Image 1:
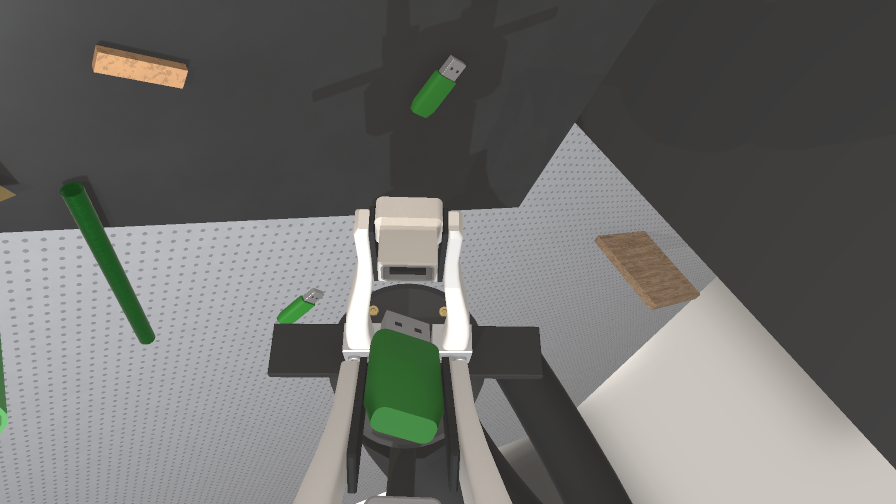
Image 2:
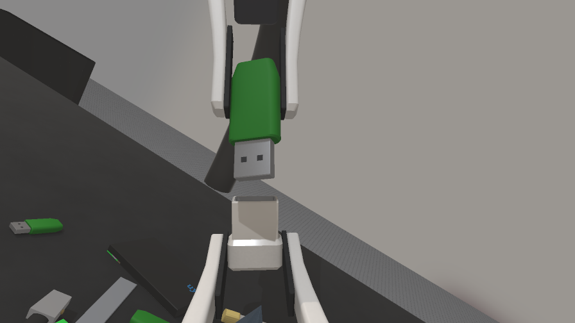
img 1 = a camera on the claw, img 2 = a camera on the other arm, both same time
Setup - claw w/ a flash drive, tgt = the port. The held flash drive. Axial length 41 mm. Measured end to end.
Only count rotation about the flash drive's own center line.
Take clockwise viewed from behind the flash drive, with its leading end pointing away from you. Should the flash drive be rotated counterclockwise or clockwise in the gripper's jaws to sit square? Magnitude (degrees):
20° counterclockwise
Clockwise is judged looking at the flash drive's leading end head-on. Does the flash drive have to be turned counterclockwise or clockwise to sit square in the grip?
Clockwise
